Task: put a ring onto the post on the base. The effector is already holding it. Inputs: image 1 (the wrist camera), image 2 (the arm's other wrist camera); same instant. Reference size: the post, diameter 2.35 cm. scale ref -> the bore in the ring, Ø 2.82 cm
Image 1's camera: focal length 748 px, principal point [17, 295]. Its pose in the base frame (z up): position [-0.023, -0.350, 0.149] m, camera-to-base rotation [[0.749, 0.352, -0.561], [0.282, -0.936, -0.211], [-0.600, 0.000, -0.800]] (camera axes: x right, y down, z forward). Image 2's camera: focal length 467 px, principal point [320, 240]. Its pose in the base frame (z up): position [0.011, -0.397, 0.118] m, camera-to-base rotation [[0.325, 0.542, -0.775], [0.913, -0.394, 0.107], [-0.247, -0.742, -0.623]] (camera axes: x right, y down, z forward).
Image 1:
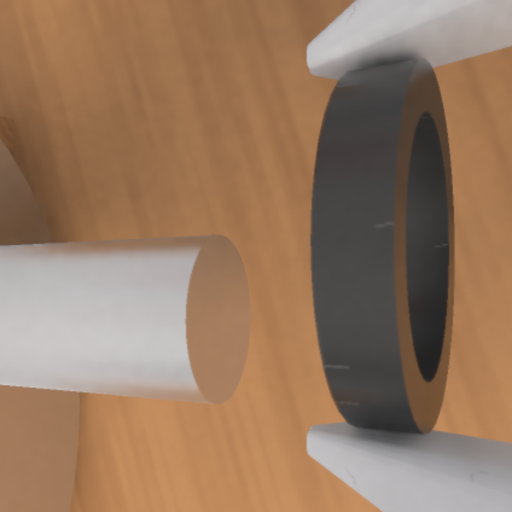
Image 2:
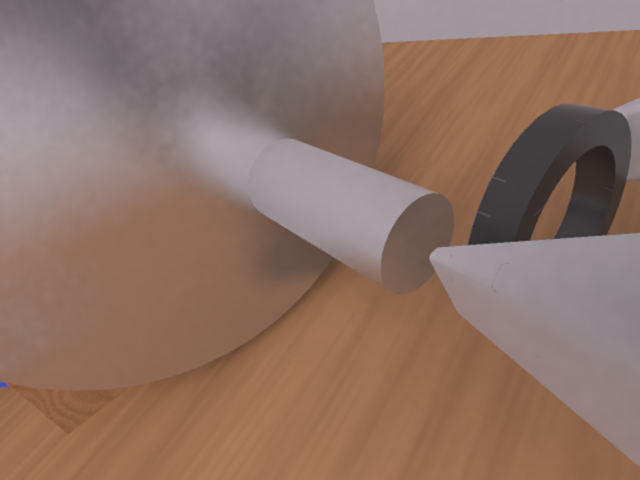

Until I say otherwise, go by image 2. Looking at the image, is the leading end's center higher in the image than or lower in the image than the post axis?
Higher
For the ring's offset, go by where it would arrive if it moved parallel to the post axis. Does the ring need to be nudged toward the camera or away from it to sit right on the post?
Away from it
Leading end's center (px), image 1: [359, 250]
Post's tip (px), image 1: [221, 319]
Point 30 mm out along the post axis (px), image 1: [472, 324]
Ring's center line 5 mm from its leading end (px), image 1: [410, 248]
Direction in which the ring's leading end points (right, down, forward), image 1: [-0.80, 0.00, 0.60]
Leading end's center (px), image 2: [532, 215]
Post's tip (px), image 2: [419, 245]
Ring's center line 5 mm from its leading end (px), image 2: [560, 225]
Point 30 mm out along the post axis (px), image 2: [554, 311]
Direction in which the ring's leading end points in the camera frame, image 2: [-0.63, -0.37, 0.69]
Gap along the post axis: 0.0204 m
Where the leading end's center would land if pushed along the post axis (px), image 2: [439, 182]
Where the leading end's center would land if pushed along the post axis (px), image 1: [187, 256]
